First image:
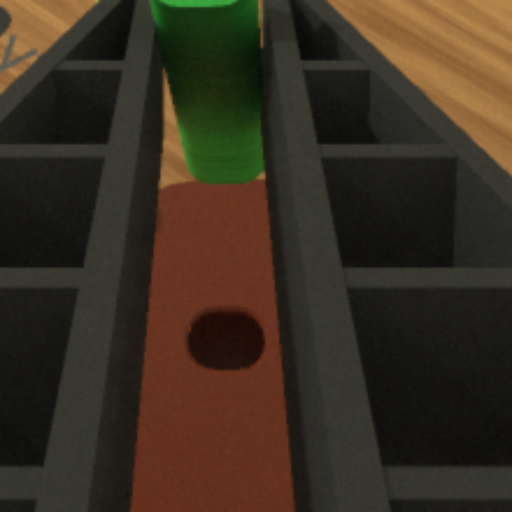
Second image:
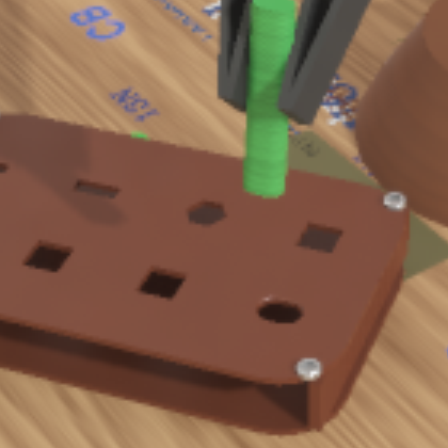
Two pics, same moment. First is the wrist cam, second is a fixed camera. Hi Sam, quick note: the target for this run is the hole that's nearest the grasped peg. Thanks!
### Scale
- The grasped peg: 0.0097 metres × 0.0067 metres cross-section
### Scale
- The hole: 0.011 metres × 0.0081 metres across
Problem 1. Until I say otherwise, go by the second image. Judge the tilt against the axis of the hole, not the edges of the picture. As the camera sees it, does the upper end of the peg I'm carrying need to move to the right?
No
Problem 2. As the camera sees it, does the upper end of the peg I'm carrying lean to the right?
Yes
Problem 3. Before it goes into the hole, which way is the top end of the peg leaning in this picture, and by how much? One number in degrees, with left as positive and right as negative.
-4°
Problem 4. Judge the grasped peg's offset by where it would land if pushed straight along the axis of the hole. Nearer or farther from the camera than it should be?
nearer
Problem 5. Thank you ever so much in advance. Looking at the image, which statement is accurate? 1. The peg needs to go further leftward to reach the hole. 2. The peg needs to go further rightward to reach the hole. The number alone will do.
2
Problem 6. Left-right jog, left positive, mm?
-3 mm
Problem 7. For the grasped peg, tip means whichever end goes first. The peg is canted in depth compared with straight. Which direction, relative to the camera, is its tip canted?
Toward the camera
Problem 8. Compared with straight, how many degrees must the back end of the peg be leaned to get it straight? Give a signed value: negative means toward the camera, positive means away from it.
-2°
